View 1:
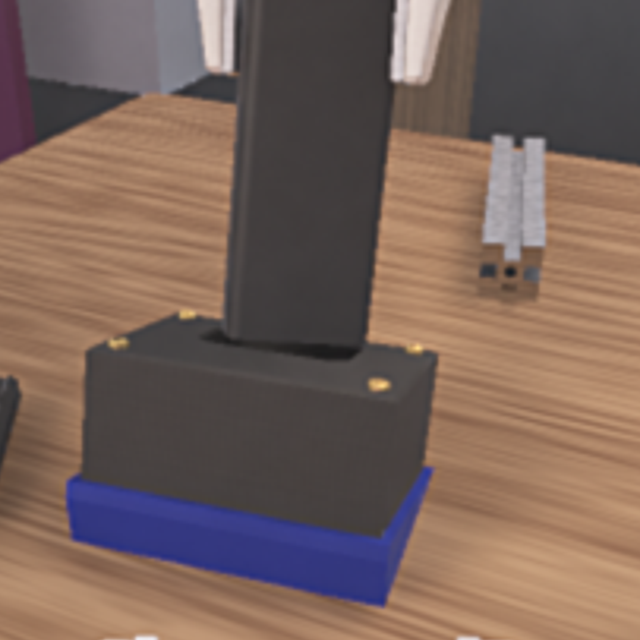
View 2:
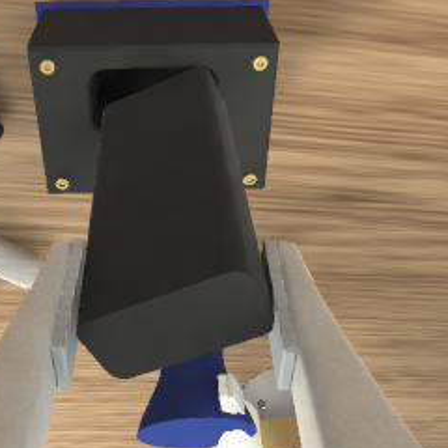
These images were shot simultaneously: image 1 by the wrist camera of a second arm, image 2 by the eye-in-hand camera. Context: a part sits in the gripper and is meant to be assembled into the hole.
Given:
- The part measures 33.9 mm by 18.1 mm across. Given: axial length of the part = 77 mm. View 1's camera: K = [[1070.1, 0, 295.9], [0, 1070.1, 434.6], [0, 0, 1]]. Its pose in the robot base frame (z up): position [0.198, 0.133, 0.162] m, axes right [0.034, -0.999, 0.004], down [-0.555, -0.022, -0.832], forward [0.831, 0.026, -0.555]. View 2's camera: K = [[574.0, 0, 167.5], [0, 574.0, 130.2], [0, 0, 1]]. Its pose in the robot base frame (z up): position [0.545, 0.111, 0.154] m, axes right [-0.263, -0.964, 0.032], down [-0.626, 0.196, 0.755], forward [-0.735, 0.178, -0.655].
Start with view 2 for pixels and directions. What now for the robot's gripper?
Twist the part 25° clockwise, as seen from its back end. Shift the part 3.2 mm left and 1.6 mm closer to the camera. Then push it straight in.
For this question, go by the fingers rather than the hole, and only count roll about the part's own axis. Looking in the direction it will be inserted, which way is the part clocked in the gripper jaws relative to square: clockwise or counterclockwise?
Counterclockwise
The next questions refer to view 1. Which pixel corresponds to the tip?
[293, 333]
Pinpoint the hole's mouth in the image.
[281, 342]
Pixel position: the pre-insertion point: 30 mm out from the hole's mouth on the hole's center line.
[292, 218]
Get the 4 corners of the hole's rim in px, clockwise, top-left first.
[195, 339], [225, 324], [364, 345], [343, 362]
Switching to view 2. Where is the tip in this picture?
[164, 110]
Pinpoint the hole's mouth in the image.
[153, 101]
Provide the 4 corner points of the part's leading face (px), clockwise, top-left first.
[98, 109], [205, 62], [229, 112], [127, 154]
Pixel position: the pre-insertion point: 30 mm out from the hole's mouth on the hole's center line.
[154, 159]
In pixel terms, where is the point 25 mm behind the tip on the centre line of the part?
[167, 160]
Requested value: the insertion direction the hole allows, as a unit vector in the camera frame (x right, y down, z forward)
[-0.03, -0.53, 0.85]
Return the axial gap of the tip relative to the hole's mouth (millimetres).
2.9
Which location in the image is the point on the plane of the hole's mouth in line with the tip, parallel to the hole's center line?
[164, 105]
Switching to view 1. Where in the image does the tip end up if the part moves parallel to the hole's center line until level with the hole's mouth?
[292, 345]
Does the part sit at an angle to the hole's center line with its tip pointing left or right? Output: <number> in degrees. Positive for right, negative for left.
0
